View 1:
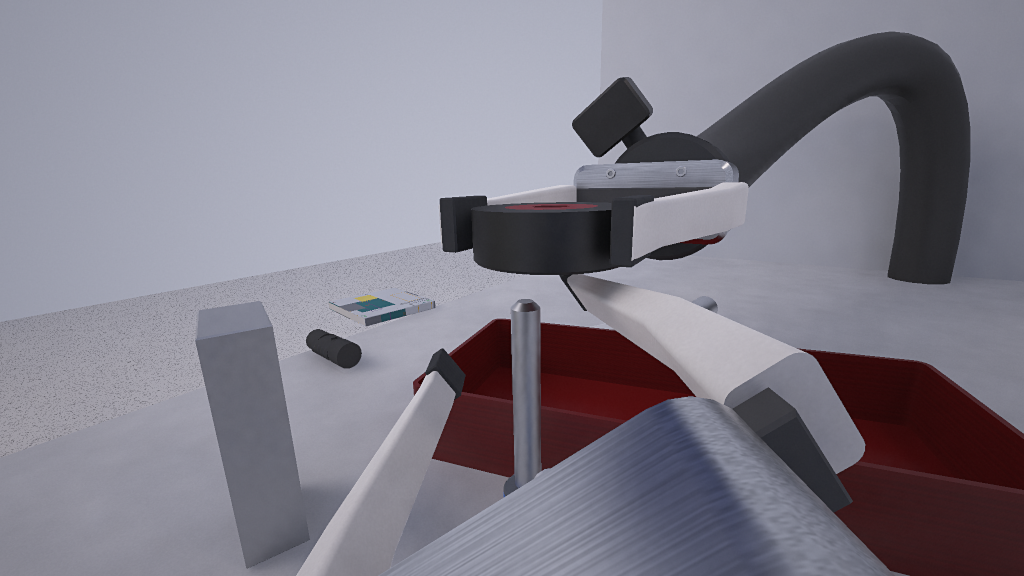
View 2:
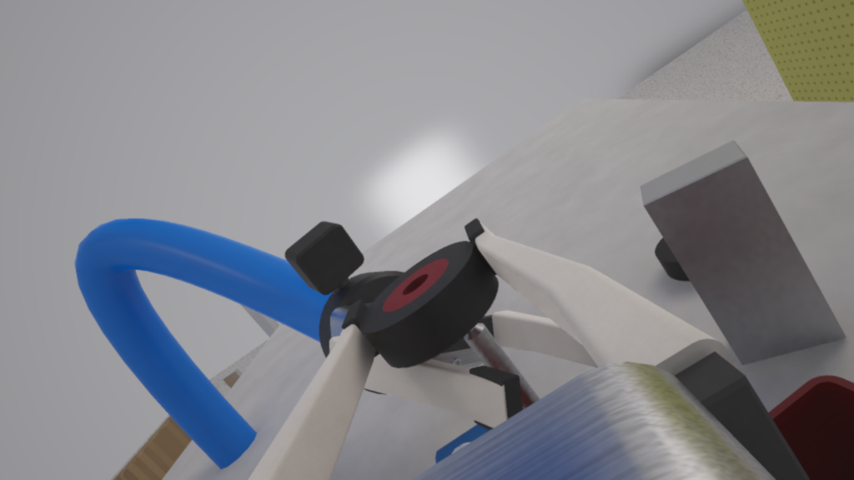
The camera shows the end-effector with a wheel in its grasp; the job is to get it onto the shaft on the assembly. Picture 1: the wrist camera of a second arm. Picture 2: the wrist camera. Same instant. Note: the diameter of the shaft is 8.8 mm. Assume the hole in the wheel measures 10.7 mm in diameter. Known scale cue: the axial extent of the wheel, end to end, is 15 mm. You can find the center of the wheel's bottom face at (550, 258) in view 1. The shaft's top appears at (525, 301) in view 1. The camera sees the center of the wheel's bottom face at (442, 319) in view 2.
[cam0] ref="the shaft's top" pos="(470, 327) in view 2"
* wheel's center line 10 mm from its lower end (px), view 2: (424, 296)
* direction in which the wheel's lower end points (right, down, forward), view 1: [0.02, 0.97, 0.25]
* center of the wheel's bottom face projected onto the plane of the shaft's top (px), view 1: (550, 296)
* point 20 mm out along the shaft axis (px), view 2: (438, 284)
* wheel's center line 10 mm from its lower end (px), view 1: (550, 225)
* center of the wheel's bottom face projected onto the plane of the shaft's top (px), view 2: (462, 344)
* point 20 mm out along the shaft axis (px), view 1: (524, 233)
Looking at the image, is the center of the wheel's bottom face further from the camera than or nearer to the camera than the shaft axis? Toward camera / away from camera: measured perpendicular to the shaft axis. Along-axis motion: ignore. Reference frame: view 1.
further
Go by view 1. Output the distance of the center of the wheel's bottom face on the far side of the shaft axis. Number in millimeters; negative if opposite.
5.0
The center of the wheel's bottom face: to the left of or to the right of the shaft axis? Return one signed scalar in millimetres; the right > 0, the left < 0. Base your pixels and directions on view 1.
7.7
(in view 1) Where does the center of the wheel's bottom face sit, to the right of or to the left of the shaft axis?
right
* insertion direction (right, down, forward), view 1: [0.02, 0.97, 0.25]
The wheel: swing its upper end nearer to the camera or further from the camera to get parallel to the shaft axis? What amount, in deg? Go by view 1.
0.0°
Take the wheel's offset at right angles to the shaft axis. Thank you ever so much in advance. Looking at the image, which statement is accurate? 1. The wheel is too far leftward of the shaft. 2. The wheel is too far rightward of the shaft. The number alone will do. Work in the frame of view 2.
1
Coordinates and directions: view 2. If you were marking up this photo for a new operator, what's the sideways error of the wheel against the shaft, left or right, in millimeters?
Left, 6.0 mm
